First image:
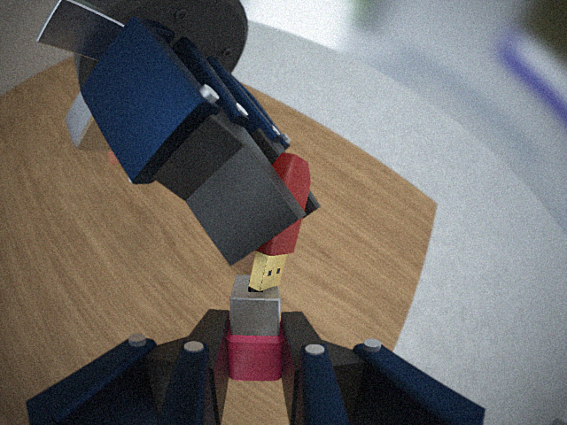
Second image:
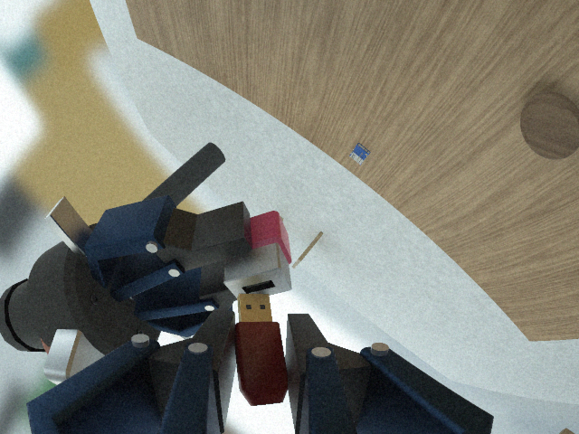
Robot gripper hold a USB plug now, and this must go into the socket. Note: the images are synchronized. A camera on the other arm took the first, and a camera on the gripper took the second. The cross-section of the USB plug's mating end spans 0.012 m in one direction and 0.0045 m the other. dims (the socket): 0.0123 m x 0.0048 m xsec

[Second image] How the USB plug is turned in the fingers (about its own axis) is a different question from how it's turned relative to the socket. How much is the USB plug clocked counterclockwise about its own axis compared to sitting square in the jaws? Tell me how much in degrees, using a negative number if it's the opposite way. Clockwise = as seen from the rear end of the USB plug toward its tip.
-14
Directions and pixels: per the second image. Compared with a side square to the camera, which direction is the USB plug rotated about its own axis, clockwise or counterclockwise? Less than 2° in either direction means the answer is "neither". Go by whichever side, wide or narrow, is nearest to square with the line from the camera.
clockwise
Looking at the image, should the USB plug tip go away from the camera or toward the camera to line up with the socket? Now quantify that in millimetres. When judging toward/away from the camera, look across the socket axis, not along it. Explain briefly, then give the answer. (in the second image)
The second image: tip at (252, 295), socket at (258, 287)
The first image: tip at (264, 285), socket at (255, 285)
Let g be the gap along the axis, d the offset away from the second image's camera, and s the offset to the right in the second image
s ≈ -2.2 mm
In the second image it looks 3.3 mm out along the axis: 0.82 g + 0.58 d + 0.01 s = 3.3
In the first image it looks 2.8 mm across the axis (right is positive): 0.92 d + 0.38 s = 2.8
Solving: g = 1.3 mm, d = 4.0 mm
Answer: 4.0 mm toward
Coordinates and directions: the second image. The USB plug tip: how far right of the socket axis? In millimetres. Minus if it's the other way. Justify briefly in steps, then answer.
Tip at (252, 295), socket at (258, 287)
Gap along the axis ≈ 1.3 mm
Pushed straight in, it lands at (252, 292)
Its miss has a component of 5.7 px left
Scale that way ≈ 2.58 px/mm
Offset = 5.7 / 2.58 = 2.2 mm
Answer: -2.2
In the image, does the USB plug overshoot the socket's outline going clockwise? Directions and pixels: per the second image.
Yes.
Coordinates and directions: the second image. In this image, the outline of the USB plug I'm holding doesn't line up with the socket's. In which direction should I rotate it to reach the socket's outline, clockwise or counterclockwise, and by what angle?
Counterclockwise, 35°.
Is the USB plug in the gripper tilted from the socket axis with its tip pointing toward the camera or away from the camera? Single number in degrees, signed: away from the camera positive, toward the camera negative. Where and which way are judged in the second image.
-10
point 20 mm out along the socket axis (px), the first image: (257, 227)
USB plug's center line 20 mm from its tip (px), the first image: (278, 226)
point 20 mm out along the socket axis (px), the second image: (260, 334)
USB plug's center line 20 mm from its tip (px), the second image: (258, 345)
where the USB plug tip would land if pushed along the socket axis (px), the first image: (264, 289)
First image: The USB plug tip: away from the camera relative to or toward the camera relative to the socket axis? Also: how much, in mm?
3.5 mm toward
